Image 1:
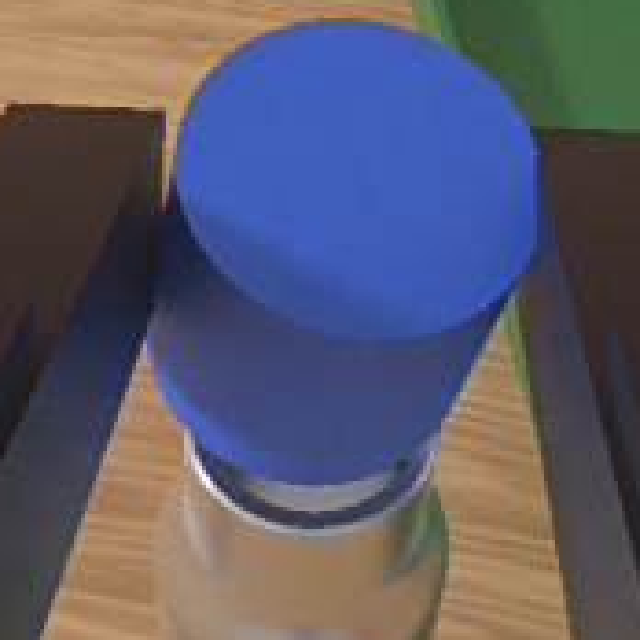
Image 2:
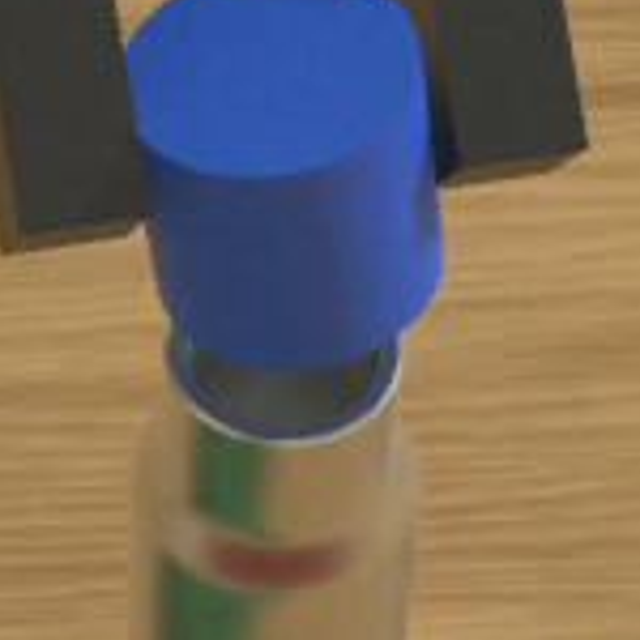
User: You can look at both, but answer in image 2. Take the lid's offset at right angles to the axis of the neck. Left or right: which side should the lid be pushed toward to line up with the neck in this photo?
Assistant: left
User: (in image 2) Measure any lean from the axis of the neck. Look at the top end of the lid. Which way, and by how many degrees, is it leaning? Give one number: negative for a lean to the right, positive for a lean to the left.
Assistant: +9°
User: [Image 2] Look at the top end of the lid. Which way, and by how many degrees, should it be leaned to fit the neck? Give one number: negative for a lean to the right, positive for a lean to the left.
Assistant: -9°
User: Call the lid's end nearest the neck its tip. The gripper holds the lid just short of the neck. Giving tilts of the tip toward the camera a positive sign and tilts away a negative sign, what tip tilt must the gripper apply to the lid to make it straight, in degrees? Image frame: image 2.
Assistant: -5°
